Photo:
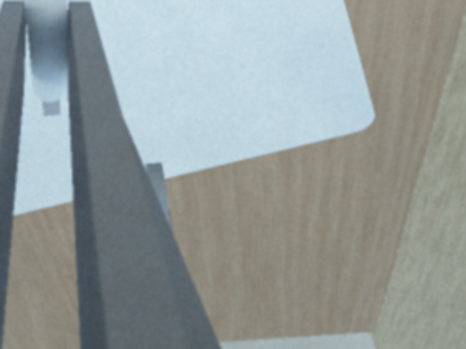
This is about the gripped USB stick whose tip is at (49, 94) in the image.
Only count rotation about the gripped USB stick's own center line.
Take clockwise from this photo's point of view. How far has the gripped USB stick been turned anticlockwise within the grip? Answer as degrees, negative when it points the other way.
6

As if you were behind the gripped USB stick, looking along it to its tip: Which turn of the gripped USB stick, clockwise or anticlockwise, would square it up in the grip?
Clockwise

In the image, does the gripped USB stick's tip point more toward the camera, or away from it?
Away

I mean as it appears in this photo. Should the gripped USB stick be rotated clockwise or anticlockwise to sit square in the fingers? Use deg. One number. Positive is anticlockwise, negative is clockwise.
-6
